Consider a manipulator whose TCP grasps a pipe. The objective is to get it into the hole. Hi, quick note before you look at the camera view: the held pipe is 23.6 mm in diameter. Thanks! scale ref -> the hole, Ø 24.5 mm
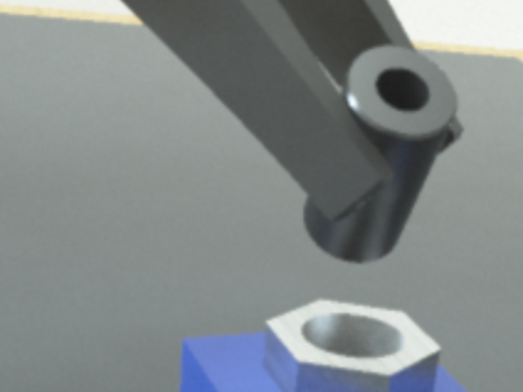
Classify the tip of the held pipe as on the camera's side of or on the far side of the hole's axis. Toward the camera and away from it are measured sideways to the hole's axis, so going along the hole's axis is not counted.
Far side
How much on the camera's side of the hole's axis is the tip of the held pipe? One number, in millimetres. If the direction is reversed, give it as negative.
-16.3
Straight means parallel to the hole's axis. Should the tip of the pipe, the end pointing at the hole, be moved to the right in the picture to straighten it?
Yes
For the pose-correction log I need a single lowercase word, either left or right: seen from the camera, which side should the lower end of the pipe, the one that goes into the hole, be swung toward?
right
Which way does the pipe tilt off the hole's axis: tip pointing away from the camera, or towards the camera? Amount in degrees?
Away, 34.6 degrees
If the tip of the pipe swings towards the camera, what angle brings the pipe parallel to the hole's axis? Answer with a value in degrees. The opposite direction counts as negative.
34.6
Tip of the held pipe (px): [352, 220]
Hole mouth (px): [353, 335]
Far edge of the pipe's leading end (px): [362, 182]
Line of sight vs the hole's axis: 65.7 degrees
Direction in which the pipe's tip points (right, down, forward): [-0.27, 0.42, 0.87]
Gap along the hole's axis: 21.8 mm
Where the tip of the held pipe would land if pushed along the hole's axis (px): [342, 305]
